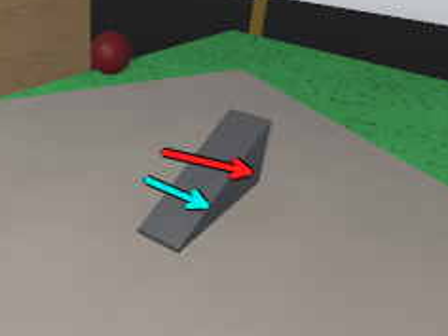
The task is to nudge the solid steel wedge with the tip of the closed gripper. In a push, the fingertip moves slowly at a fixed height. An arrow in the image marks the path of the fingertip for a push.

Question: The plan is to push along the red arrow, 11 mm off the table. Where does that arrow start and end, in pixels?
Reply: From [164, 152] to [248, 172]

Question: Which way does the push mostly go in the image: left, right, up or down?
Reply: right

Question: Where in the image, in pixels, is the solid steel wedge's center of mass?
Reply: [217, 175]

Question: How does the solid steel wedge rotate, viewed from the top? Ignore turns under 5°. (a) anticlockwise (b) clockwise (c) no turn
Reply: b
